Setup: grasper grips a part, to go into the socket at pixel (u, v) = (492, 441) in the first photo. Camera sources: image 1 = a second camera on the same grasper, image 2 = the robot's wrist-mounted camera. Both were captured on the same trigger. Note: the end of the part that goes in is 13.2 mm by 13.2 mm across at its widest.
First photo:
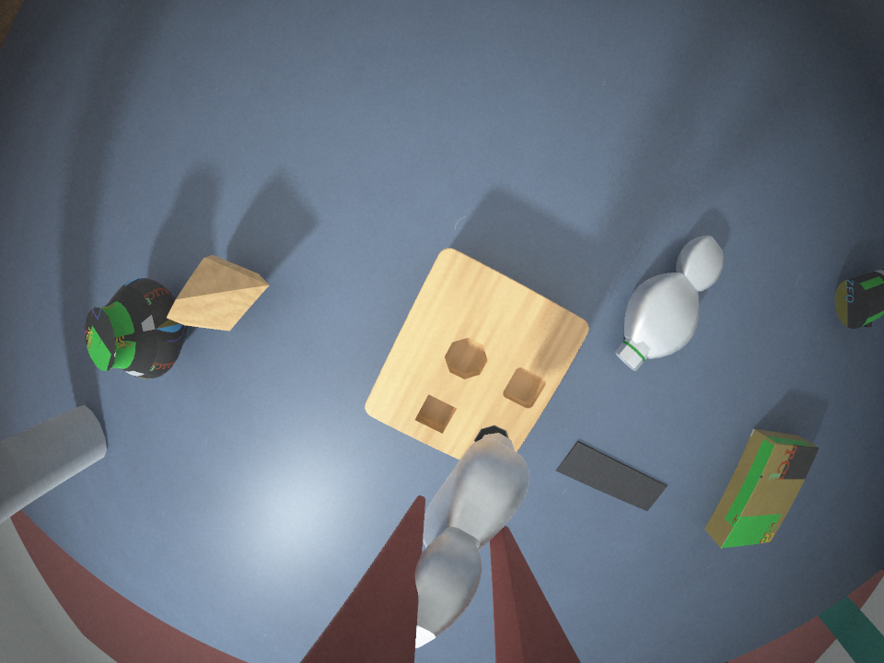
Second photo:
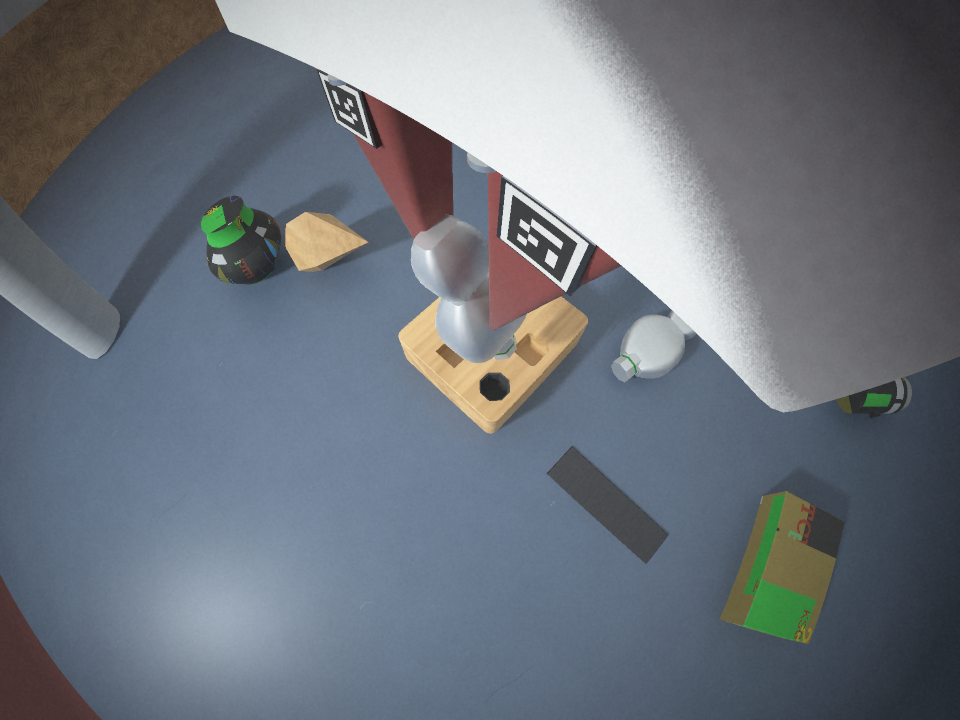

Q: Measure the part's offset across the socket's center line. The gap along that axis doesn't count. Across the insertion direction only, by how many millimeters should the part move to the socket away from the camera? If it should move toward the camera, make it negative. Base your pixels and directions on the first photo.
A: +9.8 mm
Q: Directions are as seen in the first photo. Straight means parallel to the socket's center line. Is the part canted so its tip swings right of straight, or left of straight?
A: Right
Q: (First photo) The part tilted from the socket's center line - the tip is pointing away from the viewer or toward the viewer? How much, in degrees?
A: 3 degrees toward
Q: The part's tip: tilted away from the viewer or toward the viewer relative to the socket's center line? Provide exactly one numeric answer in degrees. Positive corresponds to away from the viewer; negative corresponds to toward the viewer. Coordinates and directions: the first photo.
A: -3
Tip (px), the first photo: (496, 448)
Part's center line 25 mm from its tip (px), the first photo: (479, 489)
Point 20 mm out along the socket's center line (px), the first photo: (495, 464)
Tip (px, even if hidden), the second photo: (502, 346)
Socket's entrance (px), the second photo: (494, 386)
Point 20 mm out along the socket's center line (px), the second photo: (496, 370)
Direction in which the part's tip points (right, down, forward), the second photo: [0.28, 0.38, 0.88]
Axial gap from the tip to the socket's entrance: 25.1 mm
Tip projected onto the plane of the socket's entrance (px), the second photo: (498, 368)
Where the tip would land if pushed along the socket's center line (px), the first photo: (492, 421)
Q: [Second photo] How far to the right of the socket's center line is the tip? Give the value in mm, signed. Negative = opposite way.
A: 0.8
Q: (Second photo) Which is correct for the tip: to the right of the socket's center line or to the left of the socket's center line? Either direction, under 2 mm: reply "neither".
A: neither
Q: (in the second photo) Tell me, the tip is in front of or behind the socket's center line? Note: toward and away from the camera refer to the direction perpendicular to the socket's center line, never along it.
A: Behind
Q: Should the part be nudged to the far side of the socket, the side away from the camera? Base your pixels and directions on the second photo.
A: No
